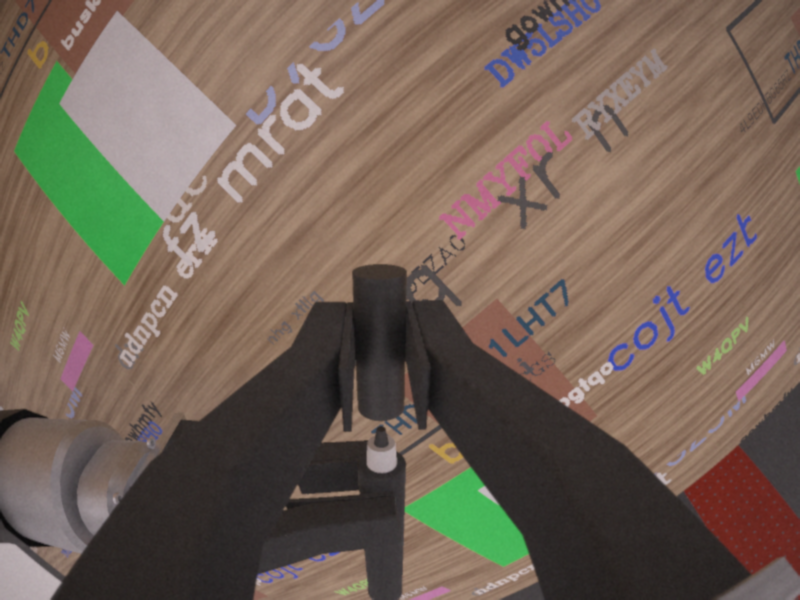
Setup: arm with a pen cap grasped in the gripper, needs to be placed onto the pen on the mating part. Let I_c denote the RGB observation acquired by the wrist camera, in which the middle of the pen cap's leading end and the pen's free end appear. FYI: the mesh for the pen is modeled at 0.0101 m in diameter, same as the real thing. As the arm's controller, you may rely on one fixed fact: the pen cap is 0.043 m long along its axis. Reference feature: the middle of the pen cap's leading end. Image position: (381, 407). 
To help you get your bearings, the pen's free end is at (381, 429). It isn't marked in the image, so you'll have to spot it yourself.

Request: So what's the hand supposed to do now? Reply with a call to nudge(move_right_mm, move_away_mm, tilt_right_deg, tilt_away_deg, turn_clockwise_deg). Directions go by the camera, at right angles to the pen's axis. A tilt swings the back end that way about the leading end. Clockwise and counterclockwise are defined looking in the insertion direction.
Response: nudge(-0.1, 0.2, 0, 0, 0)

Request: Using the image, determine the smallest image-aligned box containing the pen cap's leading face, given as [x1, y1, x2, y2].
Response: [357, 394, 404, 421]

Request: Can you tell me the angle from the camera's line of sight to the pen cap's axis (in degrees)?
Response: 54.2°

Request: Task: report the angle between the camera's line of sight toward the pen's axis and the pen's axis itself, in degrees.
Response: 51.2°

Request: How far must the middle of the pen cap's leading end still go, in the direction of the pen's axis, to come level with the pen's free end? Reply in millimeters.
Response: 8.7 mm

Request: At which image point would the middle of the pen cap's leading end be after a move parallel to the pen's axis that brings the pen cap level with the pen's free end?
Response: (381, 429)

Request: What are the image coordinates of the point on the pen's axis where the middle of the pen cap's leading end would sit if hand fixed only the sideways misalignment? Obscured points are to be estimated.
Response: (380, 407)
